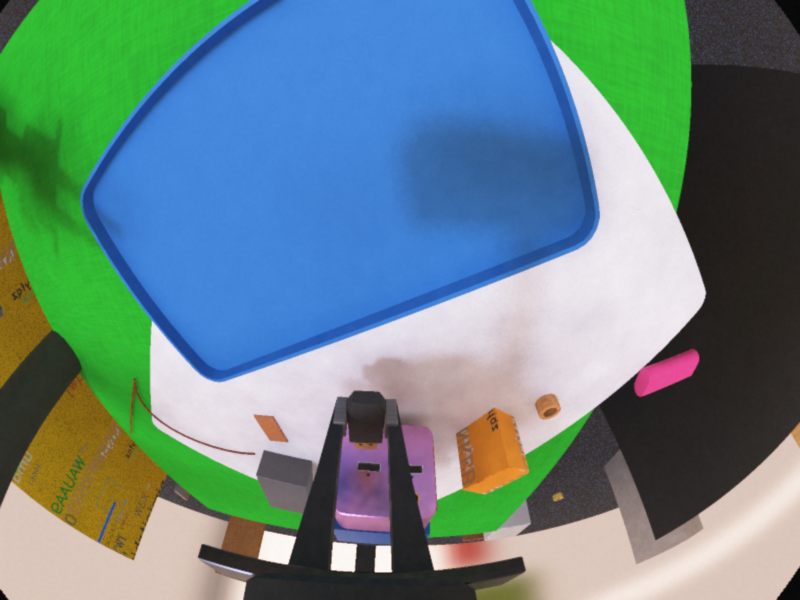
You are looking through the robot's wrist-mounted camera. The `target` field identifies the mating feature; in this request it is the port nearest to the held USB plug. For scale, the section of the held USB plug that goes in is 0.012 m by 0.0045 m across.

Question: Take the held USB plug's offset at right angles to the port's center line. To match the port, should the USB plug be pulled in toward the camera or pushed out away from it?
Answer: Pulled in
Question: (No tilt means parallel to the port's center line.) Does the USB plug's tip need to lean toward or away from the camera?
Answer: It needs to lean toward the camera.
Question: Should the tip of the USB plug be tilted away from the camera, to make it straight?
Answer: No
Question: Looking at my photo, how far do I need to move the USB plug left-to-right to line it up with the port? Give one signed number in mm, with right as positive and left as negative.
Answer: +2 mm
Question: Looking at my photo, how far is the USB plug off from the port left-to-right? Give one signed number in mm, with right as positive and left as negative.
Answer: -2 mm
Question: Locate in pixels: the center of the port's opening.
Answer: (368, 466)
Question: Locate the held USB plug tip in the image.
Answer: (365, 445)
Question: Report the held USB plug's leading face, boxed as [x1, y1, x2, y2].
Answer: [354, 441, 376, 449]
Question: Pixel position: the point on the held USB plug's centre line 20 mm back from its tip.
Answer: (366, 427)
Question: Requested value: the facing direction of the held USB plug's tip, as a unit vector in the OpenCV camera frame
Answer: [-0.07, 0.82, 0.57]
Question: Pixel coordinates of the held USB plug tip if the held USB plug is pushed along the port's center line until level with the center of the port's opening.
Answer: (365, 456)
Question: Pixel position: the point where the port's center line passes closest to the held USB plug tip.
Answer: (368, 456)
